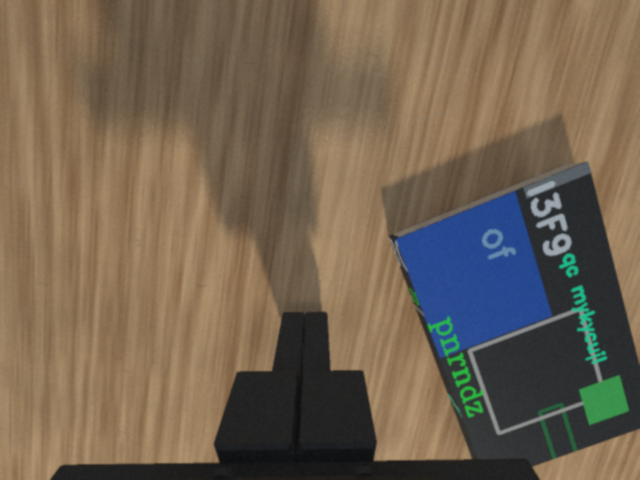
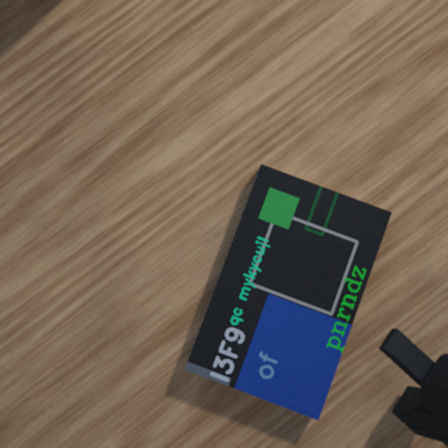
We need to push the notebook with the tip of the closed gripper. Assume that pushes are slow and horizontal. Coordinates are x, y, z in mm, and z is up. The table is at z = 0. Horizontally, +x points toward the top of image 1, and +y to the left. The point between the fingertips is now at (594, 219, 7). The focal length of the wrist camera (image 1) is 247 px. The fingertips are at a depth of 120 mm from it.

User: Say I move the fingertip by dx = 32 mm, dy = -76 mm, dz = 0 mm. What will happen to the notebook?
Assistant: It slides, and turns clockwise by about 20° (seen from above).
